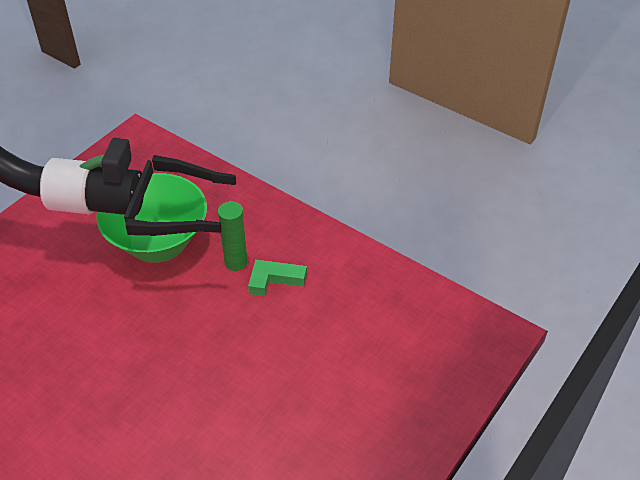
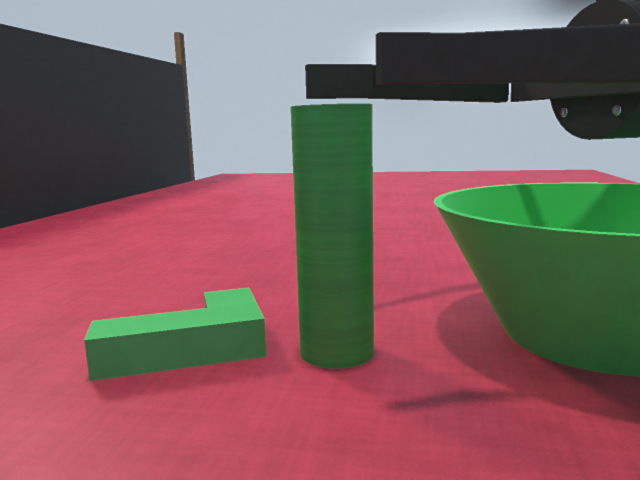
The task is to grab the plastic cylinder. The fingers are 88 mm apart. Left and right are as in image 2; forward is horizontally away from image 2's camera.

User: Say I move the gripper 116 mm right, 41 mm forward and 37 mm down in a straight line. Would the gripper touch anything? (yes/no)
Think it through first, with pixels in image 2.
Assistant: Path of the gripper's tip: (335, 72) to (565, 150)
Height above the table: 124 mm to 87 mm
Nothing is in the way.
Answer: no
